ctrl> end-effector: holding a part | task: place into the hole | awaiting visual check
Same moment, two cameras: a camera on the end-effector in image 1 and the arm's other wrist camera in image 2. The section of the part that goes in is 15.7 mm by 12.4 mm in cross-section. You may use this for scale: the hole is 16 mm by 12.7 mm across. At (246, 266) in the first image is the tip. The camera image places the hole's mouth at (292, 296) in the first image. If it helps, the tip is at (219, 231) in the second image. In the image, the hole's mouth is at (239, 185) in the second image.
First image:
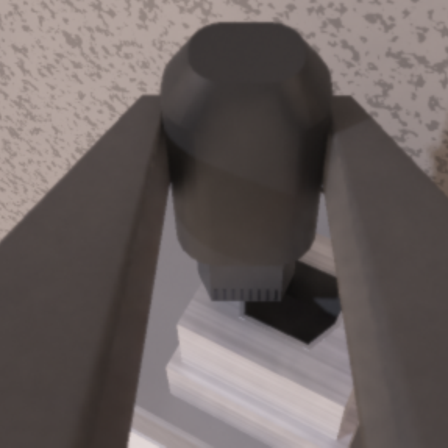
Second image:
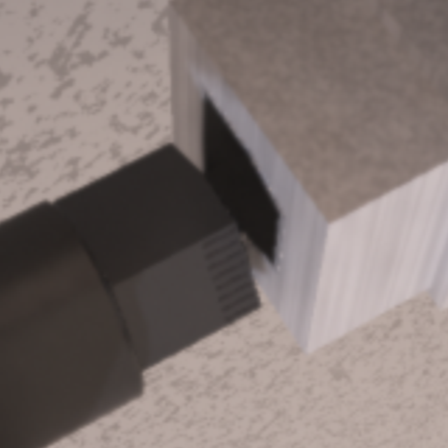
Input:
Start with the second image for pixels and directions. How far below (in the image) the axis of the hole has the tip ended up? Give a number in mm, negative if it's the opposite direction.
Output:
3.0
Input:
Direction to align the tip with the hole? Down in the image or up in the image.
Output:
Up
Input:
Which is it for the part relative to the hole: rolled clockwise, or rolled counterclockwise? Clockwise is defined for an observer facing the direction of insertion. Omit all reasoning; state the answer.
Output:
Counterclockwise
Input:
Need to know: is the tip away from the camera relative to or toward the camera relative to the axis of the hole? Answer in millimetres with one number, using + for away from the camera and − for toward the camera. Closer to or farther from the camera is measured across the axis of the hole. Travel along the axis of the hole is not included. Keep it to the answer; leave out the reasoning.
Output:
8.2
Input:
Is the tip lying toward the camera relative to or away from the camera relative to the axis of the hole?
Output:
Away
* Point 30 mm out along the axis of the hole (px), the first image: (302, 189)
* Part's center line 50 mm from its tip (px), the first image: (246, 52)
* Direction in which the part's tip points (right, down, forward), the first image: [-0.01, 0.68, 0.73]
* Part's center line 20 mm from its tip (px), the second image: (37, 327)
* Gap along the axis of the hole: 1.8 mm
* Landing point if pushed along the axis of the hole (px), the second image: (235, 223)
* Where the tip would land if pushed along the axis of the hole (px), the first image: (246, 272)
